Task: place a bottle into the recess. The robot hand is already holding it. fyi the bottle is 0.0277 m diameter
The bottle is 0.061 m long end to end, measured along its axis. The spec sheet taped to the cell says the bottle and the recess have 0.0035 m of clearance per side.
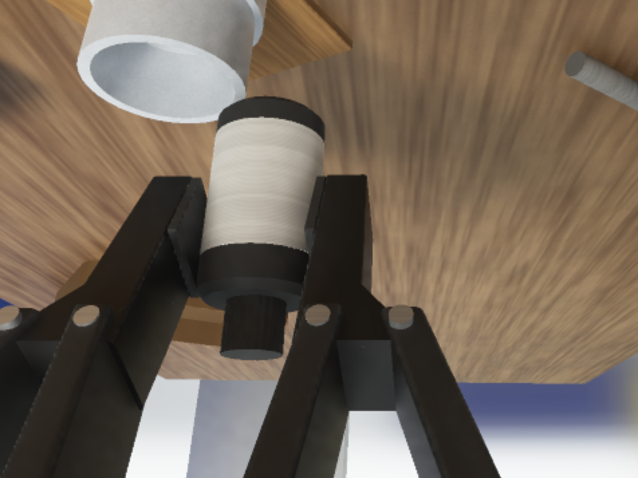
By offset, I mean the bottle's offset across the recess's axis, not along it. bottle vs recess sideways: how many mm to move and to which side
28 mm, left

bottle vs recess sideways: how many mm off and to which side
28 mm, right

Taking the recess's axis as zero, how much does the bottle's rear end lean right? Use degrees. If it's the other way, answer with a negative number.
1

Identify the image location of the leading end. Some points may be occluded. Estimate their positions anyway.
[272, 119]

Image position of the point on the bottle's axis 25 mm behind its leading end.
[265, 206]

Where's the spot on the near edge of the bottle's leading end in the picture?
[279, 97]

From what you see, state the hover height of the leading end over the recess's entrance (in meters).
0.004

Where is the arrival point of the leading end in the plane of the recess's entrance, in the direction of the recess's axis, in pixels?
[274, 106]
